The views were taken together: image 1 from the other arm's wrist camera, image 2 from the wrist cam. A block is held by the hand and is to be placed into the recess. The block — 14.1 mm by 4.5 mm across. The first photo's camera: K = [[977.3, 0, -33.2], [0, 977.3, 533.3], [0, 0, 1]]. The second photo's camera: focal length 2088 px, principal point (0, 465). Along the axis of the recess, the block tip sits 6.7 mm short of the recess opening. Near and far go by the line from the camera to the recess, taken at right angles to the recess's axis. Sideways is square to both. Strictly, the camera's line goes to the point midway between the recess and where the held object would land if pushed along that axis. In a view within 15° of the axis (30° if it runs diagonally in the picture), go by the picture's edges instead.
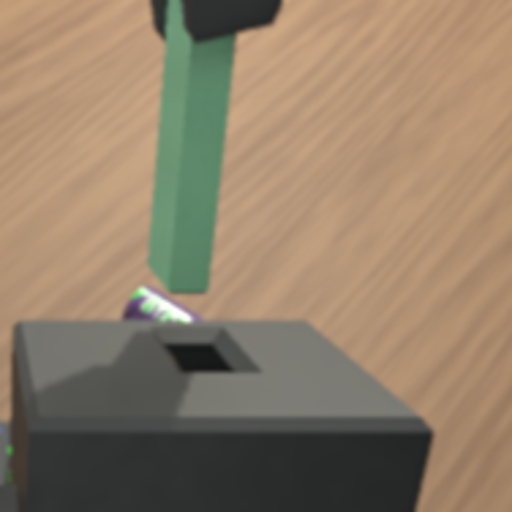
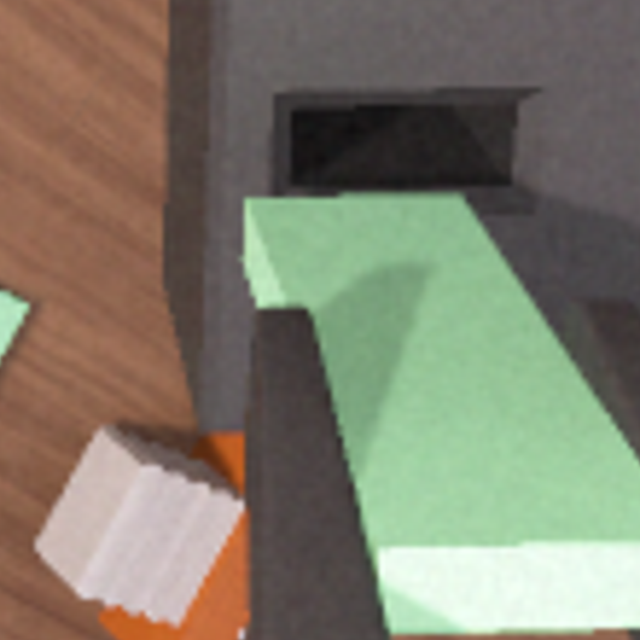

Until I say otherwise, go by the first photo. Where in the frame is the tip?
(175, 279)
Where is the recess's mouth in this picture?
(202, 348)
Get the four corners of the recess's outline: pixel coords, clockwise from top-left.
(164, 329), (213, 329), (245, 368), (190, 368)
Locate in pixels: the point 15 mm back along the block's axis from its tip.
(189, 142)
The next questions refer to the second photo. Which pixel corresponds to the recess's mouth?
(407, 153)
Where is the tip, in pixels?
(349, 226)
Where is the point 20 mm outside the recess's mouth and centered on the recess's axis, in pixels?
(472, 256)
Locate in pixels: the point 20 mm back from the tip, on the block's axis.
(408, 344)
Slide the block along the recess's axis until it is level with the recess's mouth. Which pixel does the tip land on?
(333, 194)
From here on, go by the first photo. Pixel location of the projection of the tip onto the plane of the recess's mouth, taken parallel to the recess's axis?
(170, 336)
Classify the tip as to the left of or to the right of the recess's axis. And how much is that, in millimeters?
left, 3.8 mm
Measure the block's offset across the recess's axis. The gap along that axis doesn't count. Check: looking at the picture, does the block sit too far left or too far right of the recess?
Too far left
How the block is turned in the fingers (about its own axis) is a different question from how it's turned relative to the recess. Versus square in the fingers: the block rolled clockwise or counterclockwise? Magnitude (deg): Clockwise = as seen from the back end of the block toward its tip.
0°
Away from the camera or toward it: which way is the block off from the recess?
away
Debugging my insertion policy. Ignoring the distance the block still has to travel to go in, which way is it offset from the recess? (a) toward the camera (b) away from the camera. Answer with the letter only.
b
